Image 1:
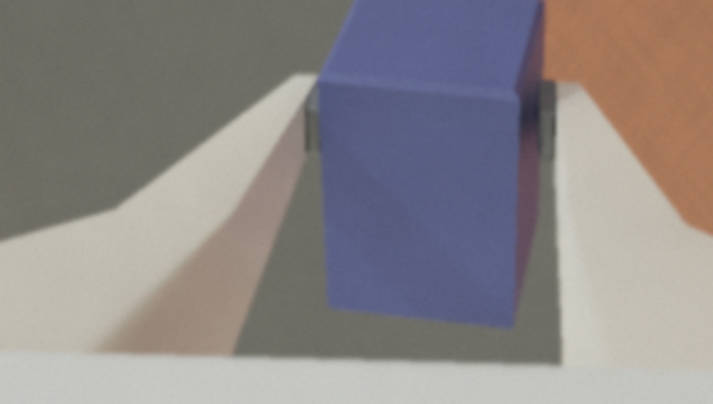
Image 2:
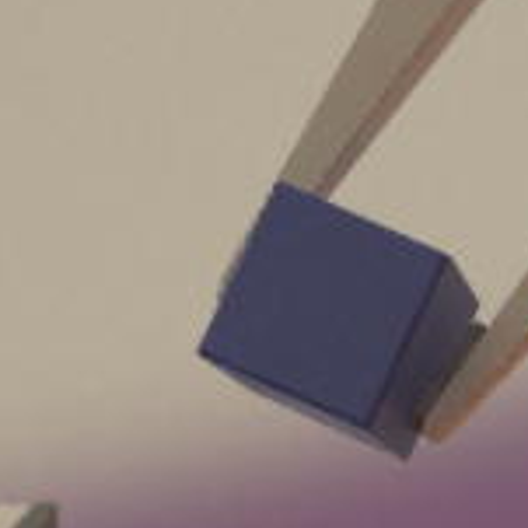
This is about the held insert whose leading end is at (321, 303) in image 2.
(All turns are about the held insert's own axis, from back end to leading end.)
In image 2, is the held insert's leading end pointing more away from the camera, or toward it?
toward
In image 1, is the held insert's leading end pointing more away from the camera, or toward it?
away
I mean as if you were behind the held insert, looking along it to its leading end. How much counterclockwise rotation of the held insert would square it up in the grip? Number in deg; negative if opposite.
+7
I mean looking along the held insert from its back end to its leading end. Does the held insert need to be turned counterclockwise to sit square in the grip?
yes
